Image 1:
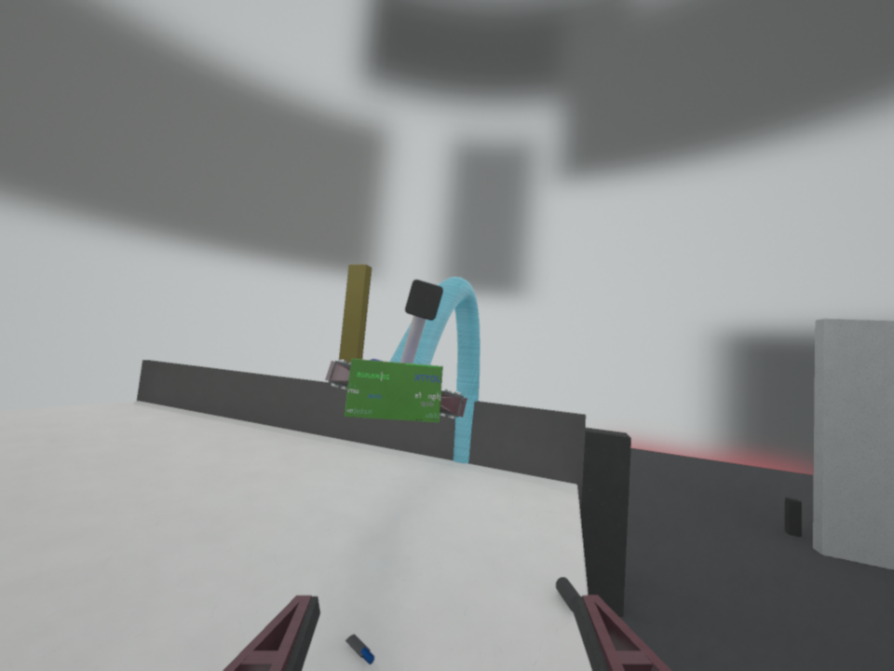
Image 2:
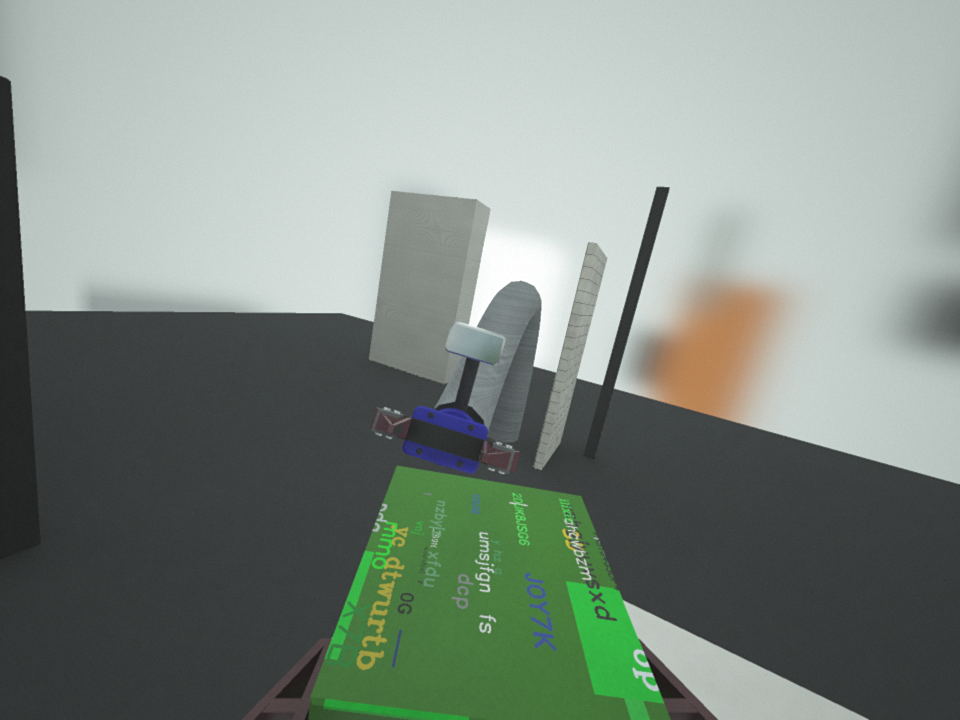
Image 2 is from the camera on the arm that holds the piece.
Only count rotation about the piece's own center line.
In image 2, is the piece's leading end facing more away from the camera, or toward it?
Away
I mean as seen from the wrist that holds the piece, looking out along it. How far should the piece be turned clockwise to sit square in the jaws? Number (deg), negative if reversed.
-11
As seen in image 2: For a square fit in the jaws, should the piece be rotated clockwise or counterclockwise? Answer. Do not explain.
Counterclockwise
